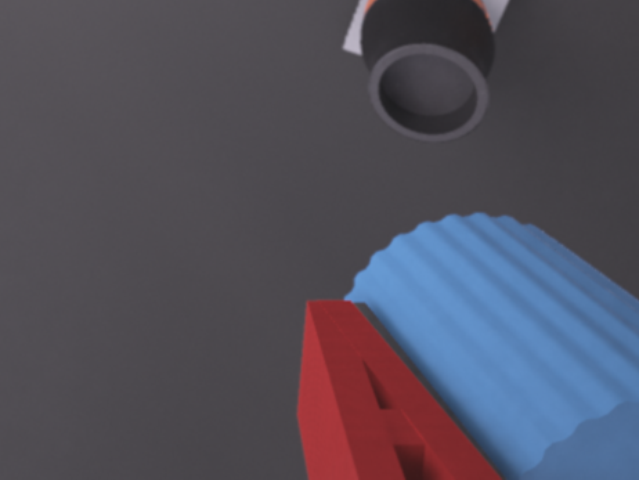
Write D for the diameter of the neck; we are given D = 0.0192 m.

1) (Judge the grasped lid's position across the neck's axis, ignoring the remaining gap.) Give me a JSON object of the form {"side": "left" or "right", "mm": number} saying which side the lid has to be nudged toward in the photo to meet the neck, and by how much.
{"side": "left", "mm": 3}
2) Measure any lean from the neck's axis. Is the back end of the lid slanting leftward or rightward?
It slants rightward.
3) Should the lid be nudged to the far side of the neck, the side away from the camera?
Yes
